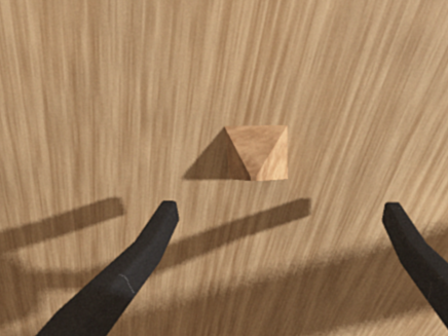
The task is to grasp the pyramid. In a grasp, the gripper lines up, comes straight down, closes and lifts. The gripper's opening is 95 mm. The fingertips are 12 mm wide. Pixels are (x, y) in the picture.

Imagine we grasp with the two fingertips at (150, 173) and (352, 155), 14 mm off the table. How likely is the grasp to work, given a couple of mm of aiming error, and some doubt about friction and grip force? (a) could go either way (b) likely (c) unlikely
a
